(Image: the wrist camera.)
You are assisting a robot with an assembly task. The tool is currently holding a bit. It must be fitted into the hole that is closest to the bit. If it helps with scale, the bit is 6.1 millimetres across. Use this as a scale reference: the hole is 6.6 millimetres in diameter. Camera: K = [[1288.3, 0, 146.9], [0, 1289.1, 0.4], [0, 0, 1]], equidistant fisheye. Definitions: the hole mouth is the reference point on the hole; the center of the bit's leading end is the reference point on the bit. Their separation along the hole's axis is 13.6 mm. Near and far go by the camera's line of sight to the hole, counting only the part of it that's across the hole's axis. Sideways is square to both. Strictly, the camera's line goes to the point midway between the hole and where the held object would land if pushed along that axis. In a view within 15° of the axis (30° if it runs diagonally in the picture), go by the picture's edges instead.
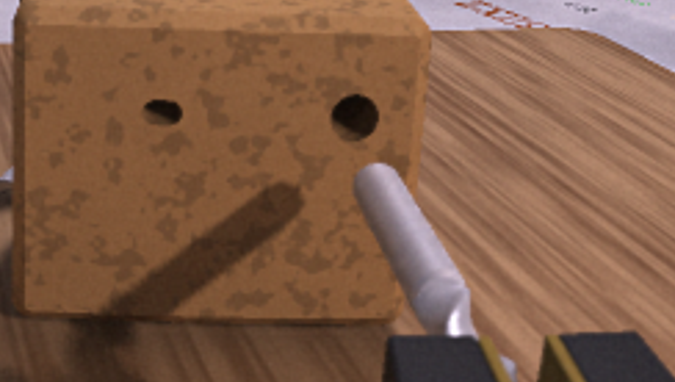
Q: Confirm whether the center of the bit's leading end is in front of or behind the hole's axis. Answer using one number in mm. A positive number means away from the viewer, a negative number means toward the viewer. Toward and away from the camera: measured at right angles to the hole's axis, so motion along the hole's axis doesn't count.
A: +4.1
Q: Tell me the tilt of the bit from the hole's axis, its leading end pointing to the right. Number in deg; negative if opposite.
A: -3
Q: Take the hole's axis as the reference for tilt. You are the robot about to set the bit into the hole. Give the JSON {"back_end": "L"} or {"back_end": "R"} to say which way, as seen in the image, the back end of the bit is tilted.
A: {"back_end": "R"}
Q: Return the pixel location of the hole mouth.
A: [354, 118]
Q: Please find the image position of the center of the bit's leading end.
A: [375, 184]
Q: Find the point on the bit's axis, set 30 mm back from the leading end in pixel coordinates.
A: [435, 290]
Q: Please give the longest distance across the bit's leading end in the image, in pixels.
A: 39 px
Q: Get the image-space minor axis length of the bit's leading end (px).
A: 35 px
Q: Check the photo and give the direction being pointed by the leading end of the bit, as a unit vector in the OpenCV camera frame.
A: [-0.05, -0.24, 0.97]
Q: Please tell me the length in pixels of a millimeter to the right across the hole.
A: 7.5
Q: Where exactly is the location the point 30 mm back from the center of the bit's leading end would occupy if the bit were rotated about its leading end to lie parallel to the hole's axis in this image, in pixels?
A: [421, 291]
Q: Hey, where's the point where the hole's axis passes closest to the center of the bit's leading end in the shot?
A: [371, 153]
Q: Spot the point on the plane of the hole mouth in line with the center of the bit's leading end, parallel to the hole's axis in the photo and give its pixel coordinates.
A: [358, 147]
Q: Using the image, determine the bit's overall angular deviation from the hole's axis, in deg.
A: 3°
